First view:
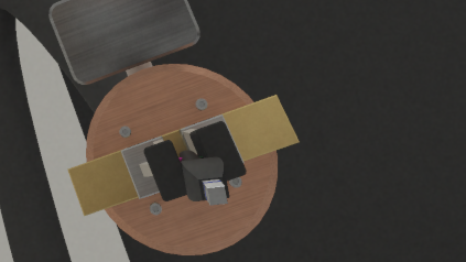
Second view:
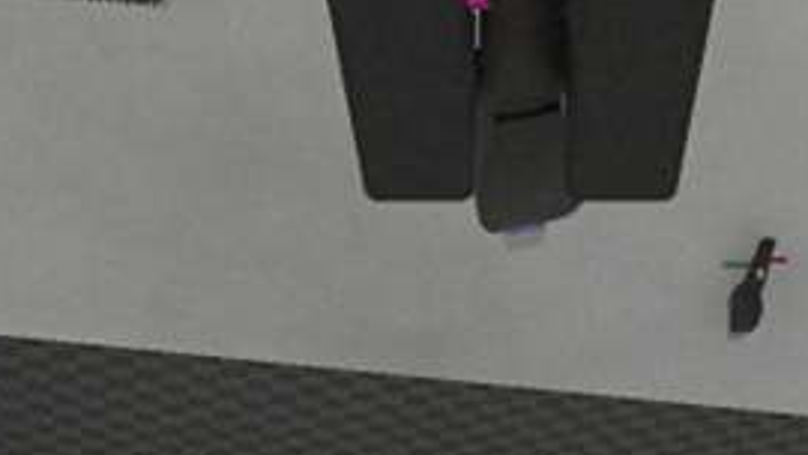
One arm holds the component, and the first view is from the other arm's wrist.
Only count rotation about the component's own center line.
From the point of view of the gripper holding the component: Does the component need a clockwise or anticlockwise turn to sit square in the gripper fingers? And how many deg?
Clockwise, 12°

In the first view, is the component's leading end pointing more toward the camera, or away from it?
Toward

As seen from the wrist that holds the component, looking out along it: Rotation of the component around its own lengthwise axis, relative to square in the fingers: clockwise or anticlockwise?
Anticlockwise

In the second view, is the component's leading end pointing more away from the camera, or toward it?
Away
